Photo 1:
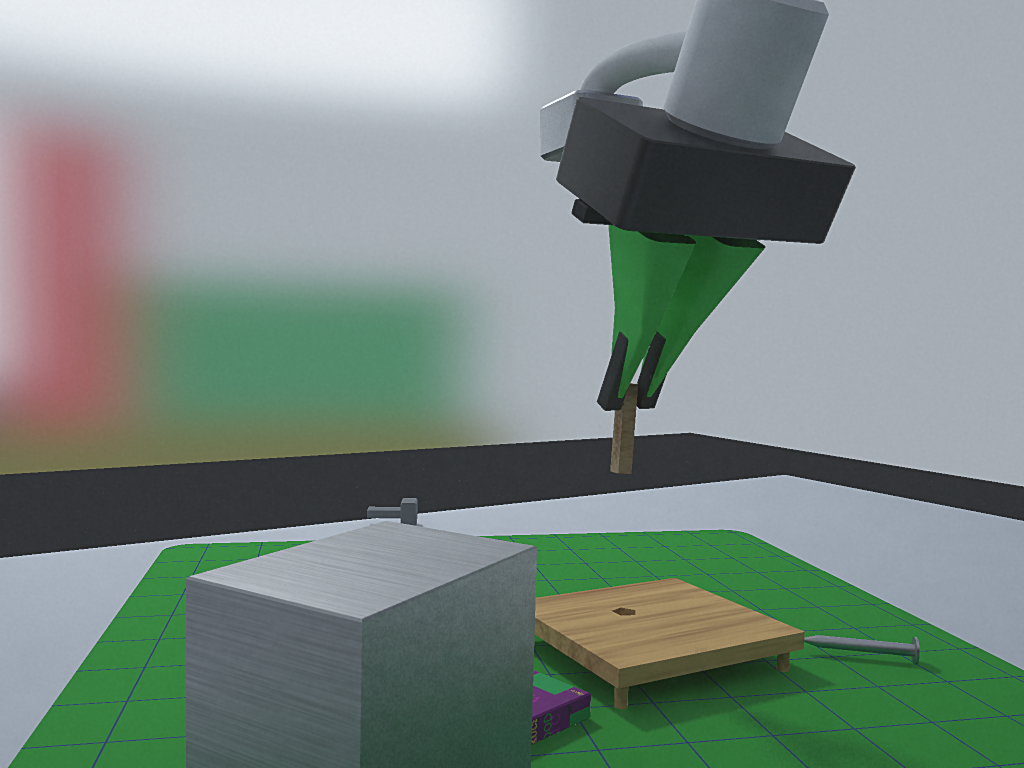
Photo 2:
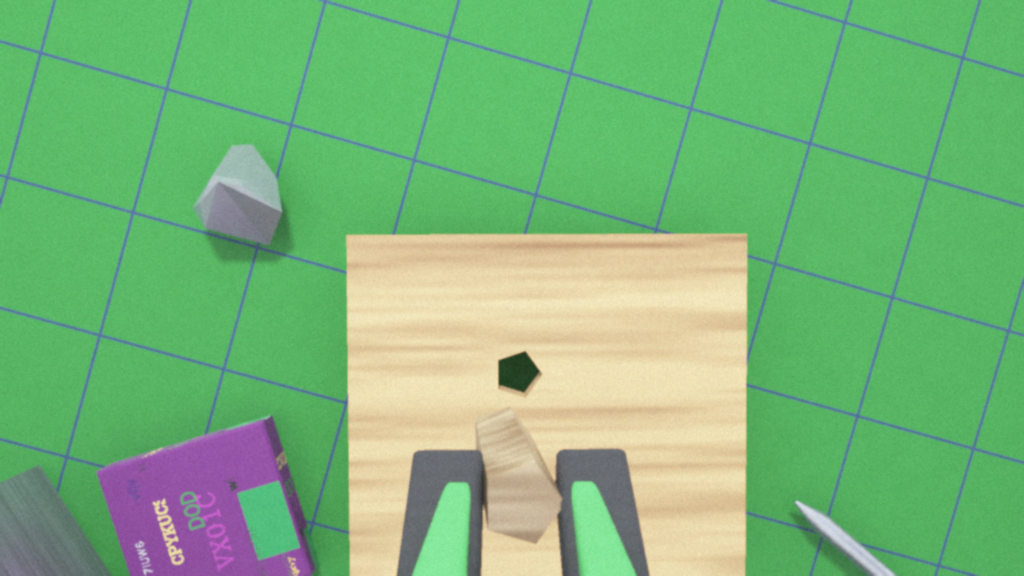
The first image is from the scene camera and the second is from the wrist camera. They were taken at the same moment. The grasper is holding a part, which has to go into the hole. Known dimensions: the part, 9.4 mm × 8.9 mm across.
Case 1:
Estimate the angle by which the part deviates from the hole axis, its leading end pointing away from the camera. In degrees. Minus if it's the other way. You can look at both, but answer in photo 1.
-2

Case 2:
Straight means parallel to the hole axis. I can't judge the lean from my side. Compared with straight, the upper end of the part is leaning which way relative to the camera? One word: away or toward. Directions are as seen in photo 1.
away

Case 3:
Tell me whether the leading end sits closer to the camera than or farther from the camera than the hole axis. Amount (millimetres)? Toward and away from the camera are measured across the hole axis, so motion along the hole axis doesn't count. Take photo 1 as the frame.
4.2 mm closer

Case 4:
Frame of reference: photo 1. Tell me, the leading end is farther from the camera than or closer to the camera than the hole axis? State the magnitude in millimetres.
4.2 mm closer

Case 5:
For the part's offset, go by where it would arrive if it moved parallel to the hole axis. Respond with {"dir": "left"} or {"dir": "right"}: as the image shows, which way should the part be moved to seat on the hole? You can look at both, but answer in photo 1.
{"dir": "right"}

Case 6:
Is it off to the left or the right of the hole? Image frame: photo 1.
left

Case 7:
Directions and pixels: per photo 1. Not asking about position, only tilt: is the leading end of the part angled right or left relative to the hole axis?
left
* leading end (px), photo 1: (621, 472)
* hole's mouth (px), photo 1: (624, 611)
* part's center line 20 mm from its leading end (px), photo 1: (625, 425)
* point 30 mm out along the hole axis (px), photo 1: (627, 543)
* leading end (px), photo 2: (500, 436)
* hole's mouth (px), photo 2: (517, 374)
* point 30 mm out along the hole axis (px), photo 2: (523, 395)
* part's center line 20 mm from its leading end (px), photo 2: (510, 466)
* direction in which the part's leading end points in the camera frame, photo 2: [-0.08, -0.03, 1.00]
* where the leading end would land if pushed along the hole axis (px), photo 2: (495, 380)
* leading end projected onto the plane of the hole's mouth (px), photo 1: (616, 614)

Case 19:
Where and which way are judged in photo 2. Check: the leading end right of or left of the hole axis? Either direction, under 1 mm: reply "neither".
left

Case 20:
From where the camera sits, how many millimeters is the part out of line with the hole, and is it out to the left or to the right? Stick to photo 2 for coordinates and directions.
5.1 mm, to the left

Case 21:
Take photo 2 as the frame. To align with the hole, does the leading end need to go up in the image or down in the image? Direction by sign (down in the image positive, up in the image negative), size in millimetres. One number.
-1.4

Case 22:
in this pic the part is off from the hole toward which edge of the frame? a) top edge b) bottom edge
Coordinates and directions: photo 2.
b
